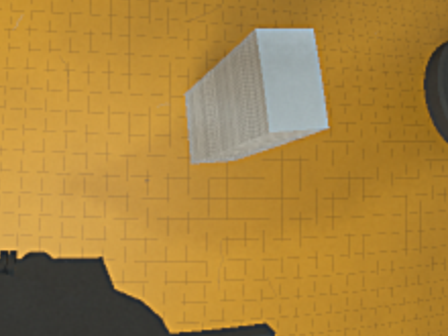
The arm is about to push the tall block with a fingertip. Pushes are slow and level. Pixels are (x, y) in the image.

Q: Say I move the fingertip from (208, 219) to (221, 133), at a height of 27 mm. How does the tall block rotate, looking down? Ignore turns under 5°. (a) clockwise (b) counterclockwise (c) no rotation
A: c
